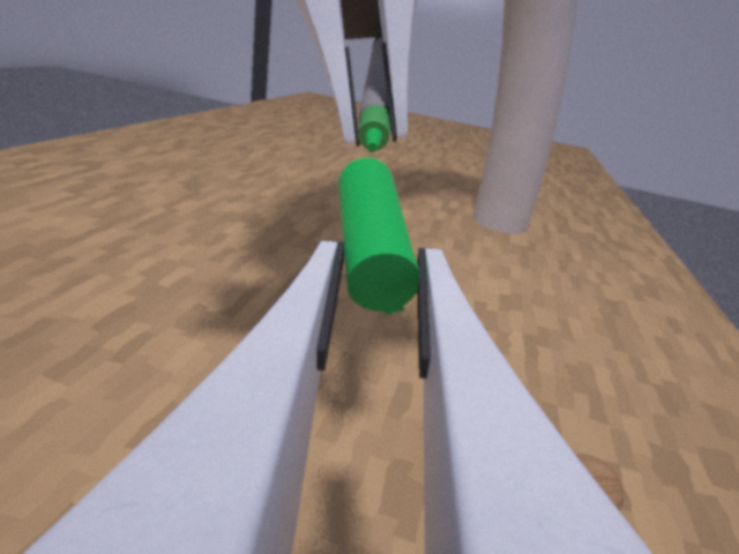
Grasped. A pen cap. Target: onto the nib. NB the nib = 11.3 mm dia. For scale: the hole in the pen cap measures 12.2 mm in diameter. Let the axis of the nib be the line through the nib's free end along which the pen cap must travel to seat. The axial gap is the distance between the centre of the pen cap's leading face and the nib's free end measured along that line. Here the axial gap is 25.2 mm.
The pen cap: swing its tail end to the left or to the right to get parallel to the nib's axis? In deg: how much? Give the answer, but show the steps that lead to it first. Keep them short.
Leading end at (365, 182)
30 mm back along its center line: (376, 243)
If it were straight, that would be at (356, 248)
The difference has a component of 19.1 px to the right
At about 4.48 px/mm, that's 19.1 / 4.48 = 4.3 mm
Its tail end leans asin(4.3 / 30) = 8° that way, so its leading end points to the left
Answer: left, 8°
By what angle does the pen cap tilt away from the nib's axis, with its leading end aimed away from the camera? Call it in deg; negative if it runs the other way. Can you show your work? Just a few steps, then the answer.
Leading end at (365, 182)
30 mm back along its center line: (376, 243)
If it were straight, that would be at (356, 248)
The difference has a component of 6.4 px nearer to the camera
At about 3.62 px/mm, that's 6.4 / 3.62 = 1.8 mm
Its tail end leans asin(1.8 / 30) = 3° that way, so its leading end points further from the camera
Answer: +3
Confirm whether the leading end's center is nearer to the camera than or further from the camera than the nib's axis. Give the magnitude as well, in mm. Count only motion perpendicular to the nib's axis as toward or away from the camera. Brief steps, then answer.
Leading end at (365, 182), nib at (372, 147)
Gap along the axis ≈ 25.2 mm
Pushed straight on, it lands at (371, 142)
Its miss has a component of 4.8 px nearer to the camera
Scale that way ≈ 3.02 px/mm
Offset = 4.8 / 3.02 = 1.6 mm
Answer: nearer, 1.6 mm
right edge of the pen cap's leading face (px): (392, 184)
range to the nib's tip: 15.9 cm
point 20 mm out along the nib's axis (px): (368, 178)
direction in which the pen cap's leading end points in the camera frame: [-0.09, -0.60, 0.79]
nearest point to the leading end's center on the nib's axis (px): (367, 188)
